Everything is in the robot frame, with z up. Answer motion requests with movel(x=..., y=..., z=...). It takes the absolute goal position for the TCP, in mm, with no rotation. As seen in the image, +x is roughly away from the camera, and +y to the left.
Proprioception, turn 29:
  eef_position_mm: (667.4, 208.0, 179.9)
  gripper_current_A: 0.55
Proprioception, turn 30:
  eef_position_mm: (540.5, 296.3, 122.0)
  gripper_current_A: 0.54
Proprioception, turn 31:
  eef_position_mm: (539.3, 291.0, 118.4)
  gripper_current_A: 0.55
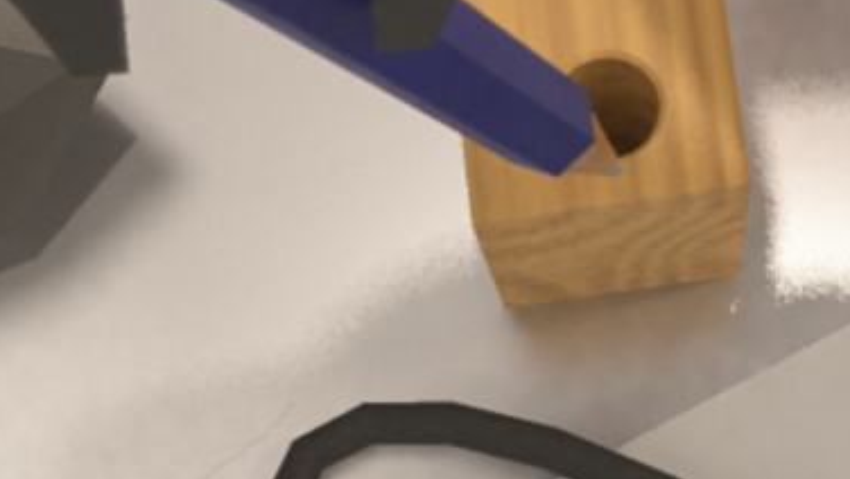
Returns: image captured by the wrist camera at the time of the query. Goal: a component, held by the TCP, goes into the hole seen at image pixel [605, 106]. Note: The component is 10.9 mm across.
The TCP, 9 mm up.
movel(x=539.3, y=291.0, z=127.4)

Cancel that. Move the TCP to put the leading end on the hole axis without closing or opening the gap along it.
movel(x=551.3, y=291.7, z=118.4)
